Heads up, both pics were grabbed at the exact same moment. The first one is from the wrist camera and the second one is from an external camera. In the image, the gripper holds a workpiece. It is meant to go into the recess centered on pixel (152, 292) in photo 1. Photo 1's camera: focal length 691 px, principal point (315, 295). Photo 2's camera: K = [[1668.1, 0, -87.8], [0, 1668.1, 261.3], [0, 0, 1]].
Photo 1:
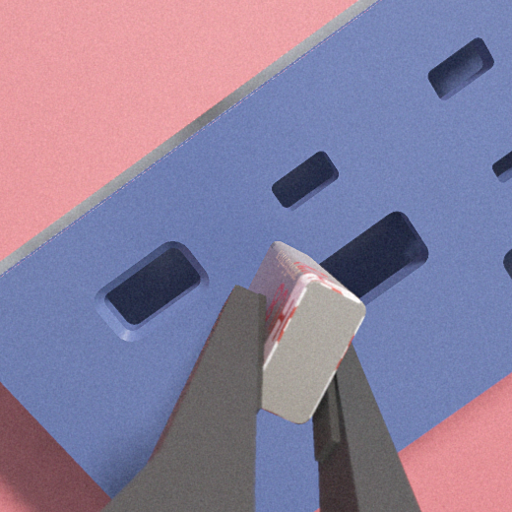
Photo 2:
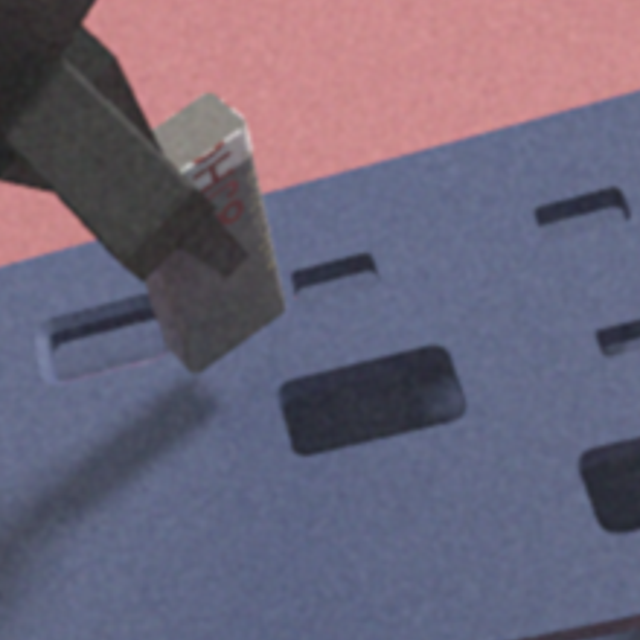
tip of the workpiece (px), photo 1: (272, 290)
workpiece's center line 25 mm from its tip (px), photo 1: (286, 315)
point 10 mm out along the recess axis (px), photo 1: (148, 303)
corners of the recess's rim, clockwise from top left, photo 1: (98, 300), (175, 245), (204, 283), (129, 337)
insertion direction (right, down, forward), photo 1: [-0.15, -0.26, 0.95]
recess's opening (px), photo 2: (102, 339)
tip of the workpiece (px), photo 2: (225, 325)
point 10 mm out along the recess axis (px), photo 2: (89, 313)
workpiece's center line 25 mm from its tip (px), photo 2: (202, 242)
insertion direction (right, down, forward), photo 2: [0.33, 0.52, 0.79]
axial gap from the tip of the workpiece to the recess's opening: 14.8 mm
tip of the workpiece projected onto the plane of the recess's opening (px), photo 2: (240, 365)
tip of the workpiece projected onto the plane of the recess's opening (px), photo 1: (266, 275)
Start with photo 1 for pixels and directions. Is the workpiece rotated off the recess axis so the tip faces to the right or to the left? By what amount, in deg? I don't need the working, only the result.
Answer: 1° left
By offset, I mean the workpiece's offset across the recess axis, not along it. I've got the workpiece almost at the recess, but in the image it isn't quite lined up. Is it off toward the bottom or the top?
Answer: top
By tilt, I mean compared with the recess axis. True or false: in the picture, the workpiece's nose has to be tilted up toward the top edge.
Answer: True
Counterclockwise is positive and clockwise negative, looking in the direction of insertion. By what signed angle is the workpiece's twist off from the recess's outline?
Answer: +27°
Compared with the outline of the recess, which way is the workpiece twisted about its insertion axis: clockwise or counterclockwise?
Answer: It's twisted counterclockwise.
